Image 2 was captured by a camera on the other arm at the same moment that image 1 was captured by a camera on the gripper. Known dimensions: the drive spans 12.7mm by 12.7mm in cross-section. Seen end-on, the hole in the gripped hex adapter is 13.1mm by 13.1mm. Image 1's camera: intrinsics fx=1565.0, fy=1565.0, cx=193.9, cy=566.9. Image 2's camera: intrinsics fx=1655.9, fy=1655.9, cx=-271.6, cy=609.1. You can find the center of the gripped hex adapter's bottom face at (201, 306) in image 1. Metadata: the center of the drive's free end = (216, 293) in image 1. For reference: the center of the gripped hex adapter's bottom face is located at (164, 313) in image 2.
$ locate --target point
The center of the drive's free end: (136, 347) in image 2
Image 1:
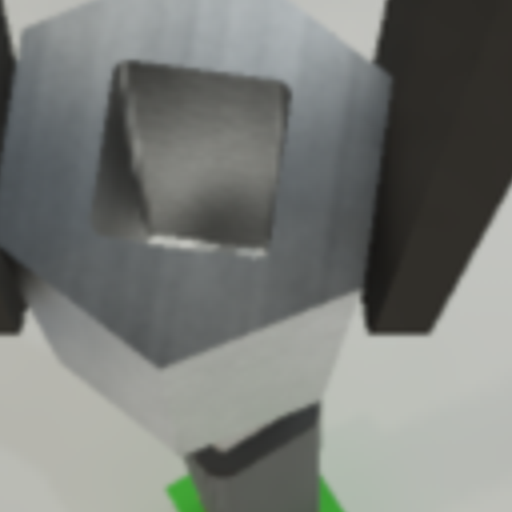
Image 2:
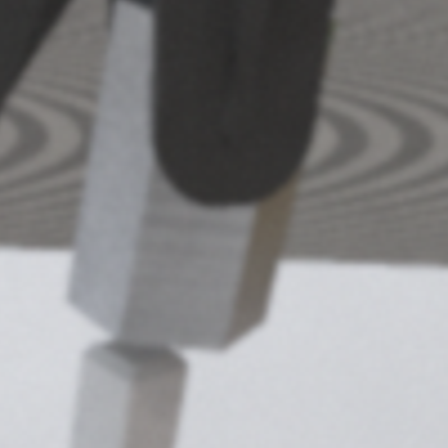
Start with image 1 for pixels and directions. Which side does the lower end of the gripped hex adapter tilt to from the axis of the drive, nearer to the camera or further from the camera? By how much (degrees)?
4° further
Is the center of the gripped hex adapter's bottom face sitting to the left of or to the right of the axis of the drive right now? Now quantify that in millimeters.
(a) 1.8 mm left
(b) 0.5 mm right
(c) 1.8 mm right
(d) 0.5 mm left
a
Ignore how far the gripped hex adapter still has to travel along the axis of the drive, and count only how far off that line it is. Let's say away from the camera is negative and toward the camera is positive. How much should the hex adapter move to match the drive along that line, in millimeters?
-2.9 mm
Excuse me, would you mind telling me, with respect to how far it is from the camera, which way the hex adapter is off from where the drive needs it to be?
Too near the camera
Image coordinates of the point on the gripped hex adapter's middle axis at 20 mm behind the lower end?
(197, 255)
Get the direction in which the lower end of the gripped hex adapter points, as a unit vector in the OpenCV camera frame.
[0.02, 0.06, 1.00]
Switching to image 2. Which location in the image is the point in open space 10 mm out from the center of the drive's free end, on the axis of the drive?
(145, 290)
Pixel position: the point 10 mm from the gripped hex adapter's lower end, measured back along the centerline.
(176, 253)
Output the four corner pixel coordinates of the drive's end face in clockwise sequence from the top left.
(89, 342), (139, 327), (183, 352), (134, 369)
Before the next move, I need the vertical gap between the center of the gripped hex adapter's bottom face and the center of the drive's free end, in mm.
6.5
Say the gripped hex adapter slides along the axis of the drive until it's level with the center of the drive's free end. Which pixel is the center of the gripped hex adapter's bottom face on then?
(158, 350)
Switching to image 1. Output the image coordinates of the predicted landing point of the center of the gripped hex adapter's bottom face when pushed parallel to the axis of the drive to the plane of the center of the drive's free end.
(205, 323)
